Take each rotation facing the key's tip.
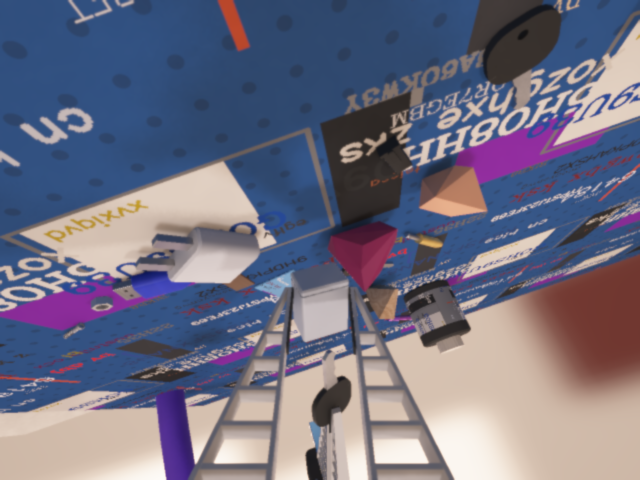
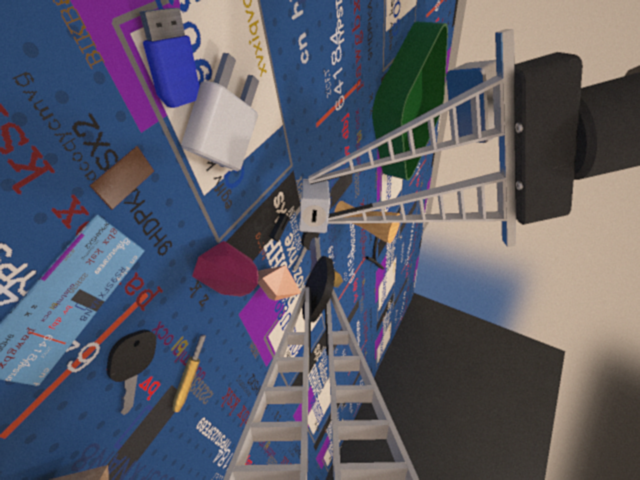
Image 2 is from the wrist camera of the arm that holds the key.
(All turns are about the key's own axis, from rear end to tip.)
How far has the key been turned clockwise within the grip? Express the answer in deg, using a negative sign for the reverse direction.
-25
